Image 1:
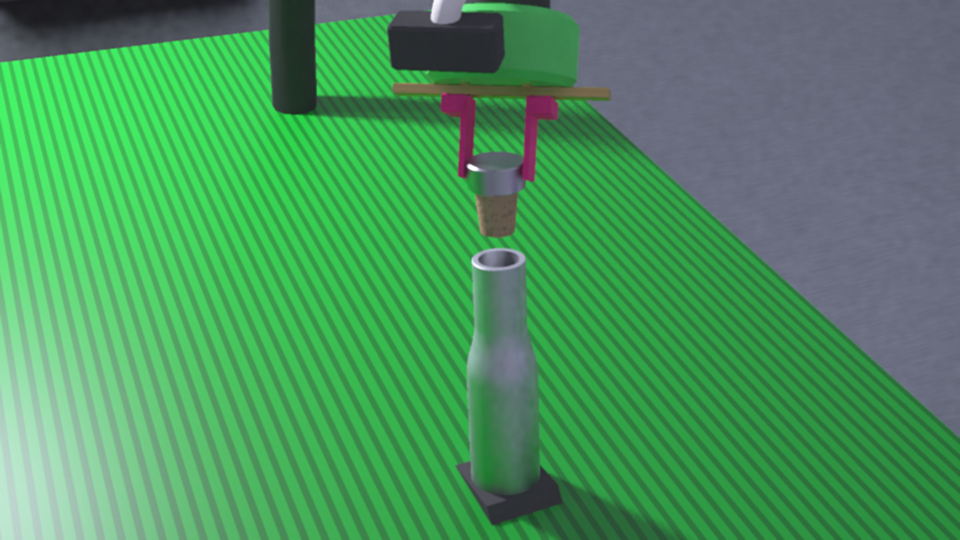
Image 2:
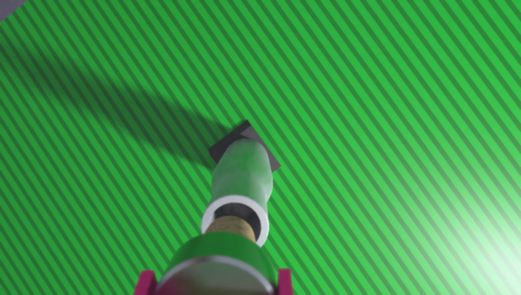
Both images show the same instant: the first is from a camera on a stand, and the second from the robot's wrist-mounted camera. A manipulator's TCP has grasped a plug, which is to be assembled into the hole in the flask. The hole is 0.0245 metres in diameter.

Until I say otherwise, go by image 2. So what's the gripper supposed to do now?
Move the plug 1 mm right and 4 mm away from the camera. Then push it straight in.
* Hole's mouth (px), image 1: (498,258)
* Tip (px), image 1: (497,231)
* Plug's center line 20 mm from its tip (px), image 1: (496,198)
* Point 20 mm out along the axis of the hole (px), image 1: (497,227)
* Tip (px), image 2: (229,239)
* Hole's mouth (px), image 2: (234,227)
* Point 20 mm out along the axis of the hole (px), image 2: (231,249)
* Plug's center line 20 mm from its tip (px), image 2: (223,268)
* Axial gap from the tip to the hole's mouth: 19 mm
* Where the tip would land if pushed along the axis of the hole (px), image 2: (233,220)
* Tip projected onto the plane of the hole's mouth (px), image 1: (498,261)
